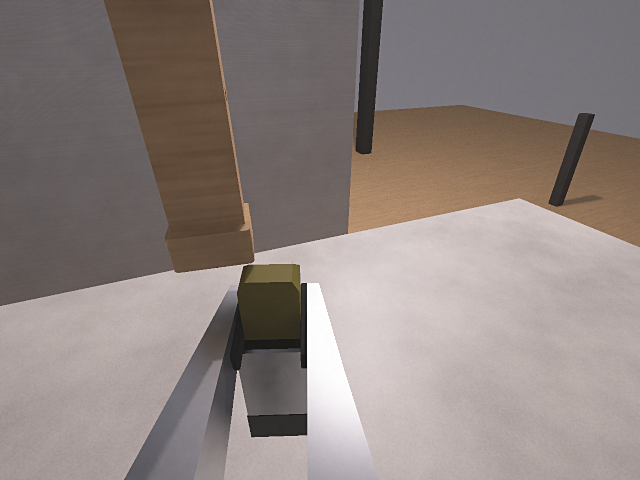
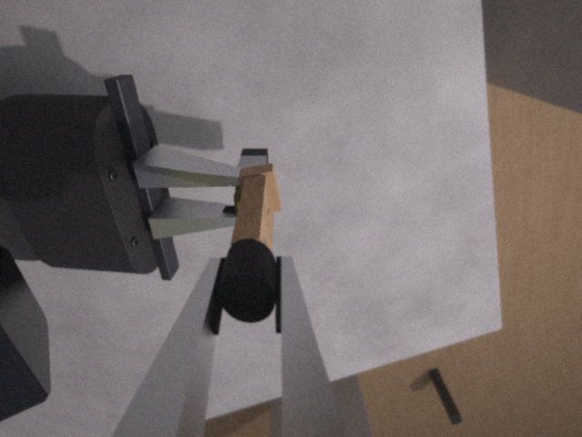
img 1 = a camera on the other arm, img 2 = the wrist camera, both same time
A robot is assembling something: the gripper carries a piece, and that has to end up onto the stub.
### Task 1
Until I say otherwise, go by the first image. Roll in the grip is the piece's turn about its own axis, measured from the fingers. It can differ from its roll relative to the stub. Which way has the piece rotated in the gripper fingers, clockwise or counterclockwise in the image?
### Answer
Counterclockwise

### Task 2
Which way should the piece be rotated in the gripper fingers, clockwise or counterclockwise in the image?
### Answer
Clockwise

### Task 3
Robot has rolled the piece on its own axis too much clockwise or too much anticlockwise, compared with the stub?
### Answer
anticlockwise

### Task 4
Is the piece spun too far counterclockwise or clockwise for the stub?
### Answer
Counterclockwise

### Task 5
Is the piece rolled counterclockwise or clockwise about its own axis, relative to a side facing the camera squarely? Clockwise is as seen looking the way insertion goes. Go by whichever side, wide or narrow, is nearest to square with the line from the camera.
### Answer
Clockwise

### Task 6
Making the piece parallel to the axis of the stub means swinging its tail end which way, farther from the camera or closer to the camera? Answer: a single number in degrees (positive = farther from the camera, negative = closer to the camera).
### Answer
-2

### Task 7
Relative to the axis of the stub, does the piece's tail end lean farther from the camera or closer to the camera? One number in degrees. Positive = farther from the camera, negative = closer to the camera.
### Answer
2

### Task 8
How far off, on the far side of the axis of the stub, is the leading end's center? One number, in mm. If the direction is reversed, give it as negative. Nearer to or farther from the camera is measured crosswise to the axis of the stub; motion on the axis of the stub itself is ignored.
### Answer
10.6

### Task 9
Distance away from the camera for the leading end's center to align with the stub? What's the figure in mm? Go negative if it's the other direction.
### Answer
-10.6

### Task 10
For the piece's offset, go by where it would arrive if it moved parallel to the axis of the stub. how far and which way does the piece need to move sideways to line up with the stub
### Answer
10.9 mm right
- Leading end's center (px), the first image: (216, 252)
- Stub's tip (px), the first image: (269, 272)
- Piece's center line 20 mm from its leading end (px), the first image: (199, 172)
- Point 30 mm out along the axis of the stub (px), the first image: (255, 138)
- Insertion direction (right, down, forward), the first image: [0.00, 0.83, 0.55]
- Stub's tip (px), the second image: (245, 211)
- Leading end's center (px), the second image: (261, 185)
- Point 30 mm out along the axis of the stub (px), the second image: (235, 254)
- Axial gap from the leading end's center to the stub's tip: 0.5 mm
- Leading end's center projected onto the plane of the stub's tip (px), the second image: (261, 184)
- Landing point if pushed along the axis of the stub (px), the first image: (217, 253)

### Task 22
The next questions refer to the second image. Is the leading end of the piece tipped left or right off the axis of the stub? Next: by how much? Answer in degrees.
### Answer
1° left
